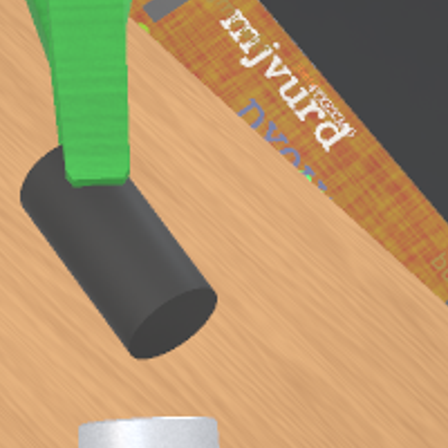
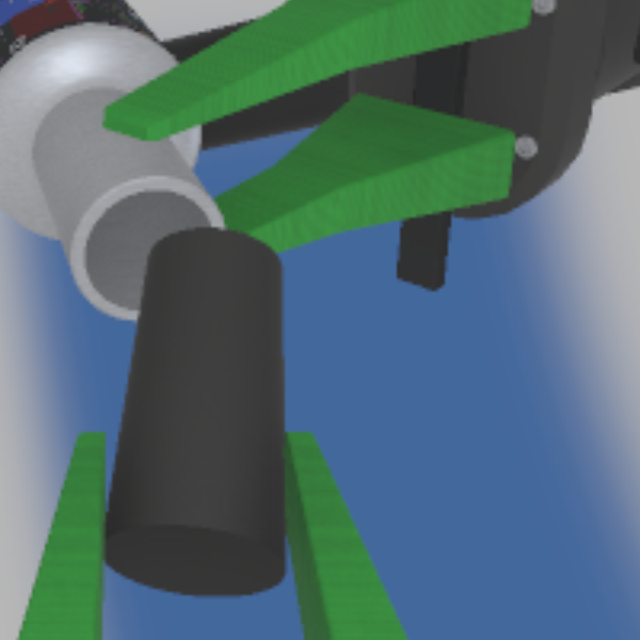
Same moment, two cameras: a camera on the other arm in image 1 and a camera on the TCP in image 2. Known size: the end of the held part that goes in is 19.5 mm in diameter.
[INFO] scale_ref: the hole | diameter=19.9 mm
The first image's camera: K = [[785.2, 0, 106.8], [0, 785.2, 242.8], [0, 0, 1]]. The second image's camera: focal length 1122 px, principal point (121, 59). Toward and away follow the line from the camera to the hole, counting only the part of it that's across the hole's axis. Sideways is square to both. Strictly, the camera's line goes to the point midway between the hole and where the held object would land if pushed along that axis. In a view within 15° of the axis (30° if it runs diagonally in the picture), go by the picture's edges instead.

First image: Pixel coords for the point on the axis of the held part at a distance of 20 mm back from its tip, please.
(114, 245)
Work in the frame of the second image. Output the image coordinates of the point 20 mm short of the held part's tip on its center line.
(204, 405)
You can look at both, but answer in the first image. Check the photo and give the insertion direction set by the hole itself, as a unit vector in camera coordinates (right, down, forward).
[0.04, 0.96, -0.29]
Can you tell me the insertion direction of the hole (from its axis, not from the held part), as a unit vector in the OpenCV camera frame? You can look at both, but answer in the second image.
[-0.22, -0.30, 0.93]
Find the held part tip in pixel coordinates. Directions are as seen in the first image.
(173, 324)
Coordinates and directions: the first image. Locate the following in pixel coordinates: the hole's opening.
(147, 422)
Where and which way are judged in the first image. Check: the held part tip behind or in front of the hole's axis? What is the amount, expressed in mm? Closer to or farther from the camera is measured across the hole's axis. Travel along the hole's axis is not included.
4.5 mm in front
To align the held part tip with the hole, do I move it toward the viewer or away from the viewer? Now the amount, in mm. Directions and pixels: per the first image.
4.5 mm away
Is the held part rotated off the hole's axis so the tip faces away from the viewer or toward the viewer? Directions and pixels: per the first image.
toward
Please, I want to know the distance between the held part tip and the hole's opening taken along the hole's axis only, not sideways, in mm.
16.0
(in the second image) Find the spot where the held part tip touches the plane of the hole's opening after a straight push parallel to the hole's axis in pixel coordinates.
(183, 216)
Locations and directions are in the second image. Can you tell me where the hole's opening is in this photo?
(150, 251)
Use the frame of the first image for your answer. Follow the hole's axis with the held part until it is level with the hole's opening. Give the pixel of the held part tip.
(180, 419)
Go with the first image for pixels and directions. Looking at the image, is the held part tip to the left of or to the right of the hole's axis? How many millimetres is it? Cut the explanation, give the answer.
5.6 mm right
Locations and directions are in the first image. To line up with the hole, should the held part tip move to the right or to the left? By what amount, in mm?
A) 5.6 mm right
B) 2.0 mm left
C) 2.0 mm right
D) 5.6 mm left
D
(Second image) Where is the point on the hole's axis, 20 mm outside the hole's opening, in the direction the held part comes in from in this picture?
(186, 321)
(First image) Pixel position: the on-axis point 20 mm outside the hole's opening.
(140, 309)
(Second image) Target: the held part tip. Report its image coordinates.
(214, 267)
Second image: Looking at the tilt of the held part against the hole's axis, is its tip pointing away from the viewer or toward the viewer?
toward
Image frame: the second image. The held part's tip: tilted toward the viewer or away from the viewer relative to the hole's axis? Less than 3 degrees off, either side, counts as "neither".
toward
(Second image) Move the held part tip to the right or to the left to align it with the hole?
left
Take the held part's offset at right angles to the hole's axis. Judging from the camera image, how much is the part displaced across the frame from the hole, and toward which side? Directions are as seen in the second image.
6.8 mm toward the right
